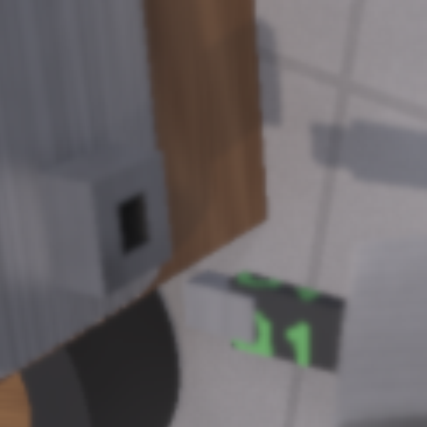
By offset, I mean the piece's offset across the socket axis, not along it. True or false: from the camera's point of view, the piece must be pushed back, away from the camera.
False
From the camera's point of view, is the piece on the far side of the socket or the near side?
The far side
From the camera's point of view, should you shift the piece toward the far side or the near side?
The near side
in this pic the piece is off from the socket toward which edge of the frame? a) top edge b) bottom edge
b
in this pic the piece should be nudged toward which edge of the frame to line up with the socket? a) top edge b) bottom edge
a
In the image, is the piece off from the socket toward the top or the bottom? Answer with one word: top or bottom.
bottom
